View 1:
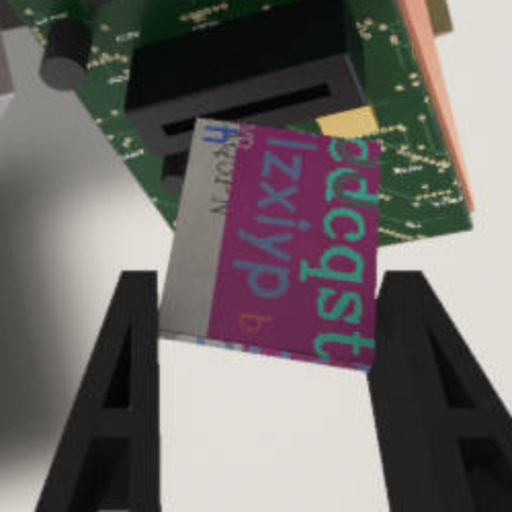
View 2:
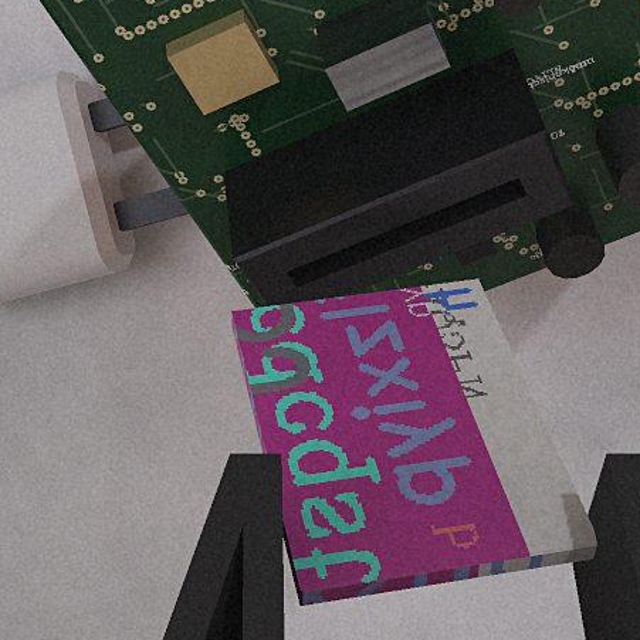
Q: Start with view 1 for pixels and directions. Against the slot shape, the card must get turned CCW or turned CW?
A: CCW

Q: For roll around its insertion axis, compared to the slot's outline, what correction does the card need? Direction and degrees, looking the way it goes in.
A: Counterclockwise 25°

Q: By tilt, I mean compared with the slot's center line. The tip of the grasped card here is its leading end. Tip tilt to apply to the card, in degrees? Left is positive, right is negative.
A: +5°

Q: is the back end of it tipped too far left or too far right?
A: left

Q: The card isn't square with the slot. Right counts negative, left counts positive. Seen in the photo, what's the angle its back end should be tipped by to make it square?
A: -5°

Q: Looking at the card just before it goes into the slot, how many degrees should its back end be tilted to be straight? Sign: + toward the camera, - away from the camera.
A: +2°

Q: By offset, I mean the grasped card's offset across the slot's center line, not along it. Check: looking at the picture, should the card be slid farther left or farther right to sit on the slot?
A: Farther left

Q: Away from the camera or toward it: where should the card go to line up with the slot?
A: Away from it

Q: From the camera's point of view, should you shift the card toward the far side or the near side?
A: The far side

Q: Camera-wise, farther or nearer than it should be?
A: Nearer
